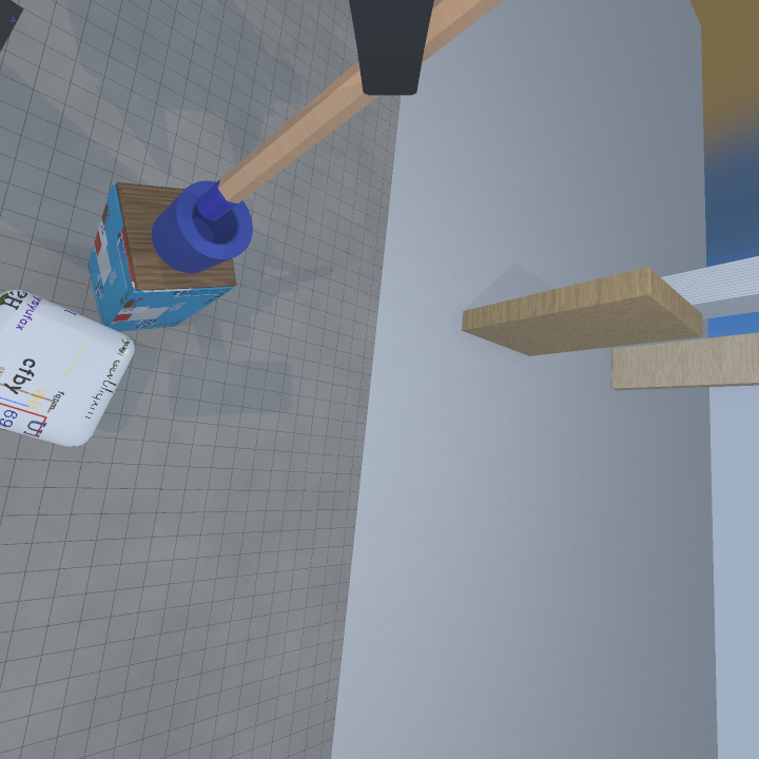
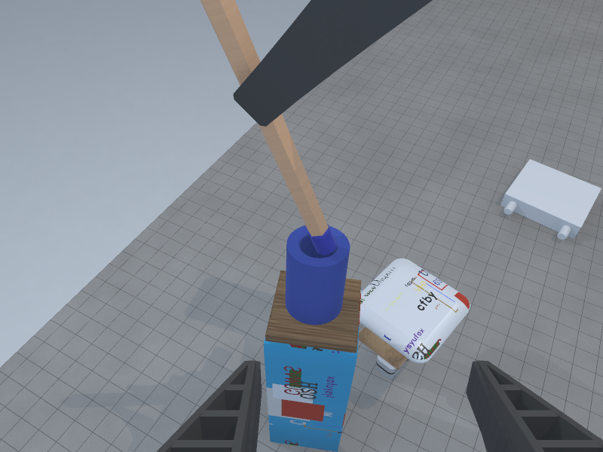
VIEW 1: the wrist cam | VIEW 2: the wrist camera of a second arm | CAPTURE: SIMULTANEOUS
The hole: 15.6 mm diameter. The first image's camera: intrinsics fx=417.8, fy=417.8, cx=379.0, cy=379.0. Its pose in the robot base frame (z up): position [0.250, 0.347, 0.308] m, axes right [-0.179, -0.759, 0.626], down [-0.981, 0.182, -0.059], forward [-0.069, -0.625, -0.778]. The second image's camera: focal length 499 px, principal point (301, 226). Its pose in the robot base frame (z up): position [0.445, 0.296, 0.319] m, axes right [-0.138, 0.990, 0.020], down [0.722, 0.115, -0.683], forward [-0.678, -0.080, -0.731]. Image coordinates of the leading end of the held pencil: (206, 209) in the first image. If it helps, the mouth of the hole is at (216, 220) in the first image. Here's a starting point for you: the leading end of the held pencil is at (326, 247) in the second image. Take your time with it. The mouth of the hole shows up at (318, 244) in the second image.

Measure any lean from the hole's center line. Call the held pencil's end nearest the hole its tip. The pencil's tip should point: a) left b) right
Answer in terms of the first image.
b

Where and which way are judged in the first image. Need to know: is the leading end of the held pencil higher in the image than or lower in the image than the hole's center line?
higher

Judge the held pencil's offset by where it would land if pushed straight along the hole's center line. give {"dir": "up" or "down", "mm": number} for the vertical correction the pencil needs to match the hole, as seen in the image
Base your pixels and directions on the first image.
{"dir": "down", "mm": 3}

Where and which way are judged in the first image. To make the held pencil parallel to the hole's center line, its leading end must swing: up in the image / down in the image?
up

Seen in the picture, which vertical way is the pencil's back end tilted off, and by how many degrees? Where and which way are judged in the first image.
Up, 15°
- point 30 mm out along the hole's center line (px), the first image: (251, 197)
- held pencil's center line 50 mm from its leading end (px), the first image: (306, 129)
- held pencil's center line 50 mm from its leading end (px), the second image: (289, 164)
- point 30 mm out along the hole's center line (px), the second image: (322, 186)
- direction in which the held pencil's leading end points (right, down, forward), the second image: [0.29, 0.60, 0.75]
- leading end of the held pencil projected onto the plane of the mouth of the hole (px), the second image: (326, 250)
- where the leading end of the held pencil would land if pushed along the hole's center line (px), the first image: (204, 211)

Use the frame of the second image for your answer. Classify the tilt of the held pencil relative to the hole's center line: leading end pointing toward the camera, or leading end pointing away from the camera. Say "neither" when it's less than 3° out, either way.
away

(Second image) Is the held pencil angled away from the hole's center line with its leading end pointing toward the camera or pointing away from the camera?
away
